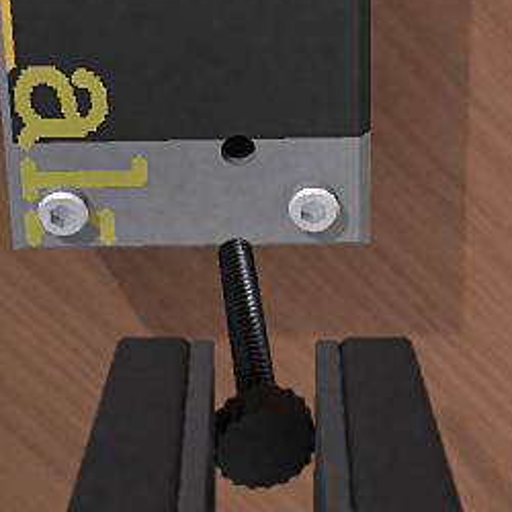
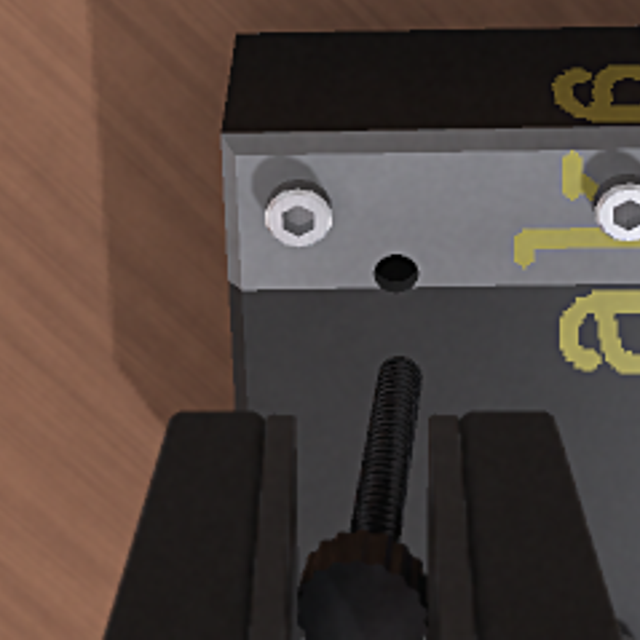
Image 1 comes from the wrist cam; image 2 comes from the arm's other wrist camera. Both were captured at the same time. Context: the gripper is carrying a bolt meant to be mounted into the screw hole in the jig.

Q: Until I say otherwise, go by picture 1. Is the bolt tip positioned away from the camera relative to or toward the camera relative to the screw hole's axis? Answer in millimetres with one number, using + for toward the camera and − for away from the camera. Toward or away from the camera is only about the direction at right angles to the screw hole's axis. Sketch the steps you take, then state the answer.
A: Picture 1: tip at (235, 251), screw hole at (238, 150)
Picture 2: tip at (400, 374), screw hole at (396, 273)
Let g be the gap along the axis, d the offset away from picture 1's camera, and s the offset to the right in picture 1
s ≈ 0.0 mm
In picture 1 it looks 8.0 mm out along the axis: 0.56 g + 0.83 d = 8.0
In picture 2 it looks 6.1 mm out along the axis: 0.62 g - 0.78 d - 0.05 s = 6.1
Solving: g = 11.9 mm, d = 1.6 mm
Answer: -1.6
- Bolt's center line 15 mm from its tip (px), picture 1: (257, 400)
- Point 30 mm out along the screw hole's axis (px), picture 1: (229, 407)
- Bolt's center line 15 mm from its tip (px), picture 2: (371, 556)
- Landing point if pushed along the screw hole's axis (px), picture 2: (396, 254)
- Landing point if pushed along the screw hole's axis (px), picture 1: (238, 166)
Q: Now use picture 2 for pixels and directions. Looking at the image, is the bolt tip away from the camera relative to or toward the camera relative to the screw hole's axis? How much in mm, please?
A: Toward, 1.6 mm
